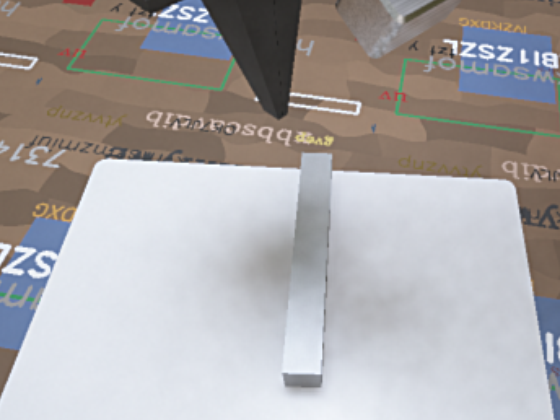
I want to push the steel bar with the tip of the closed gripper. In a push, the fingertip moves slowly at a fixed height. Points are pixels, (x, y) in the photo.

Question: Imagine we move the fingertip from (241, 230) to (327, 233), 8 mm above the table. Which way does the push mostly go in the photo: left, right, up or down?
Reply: right

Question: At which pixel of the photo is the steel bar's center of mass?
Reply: (310, 258)

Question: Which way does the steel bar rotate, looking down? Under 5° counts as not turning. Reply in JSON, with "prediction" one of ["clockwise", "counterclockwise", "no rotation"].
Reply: {"prediction": "clockwise"}
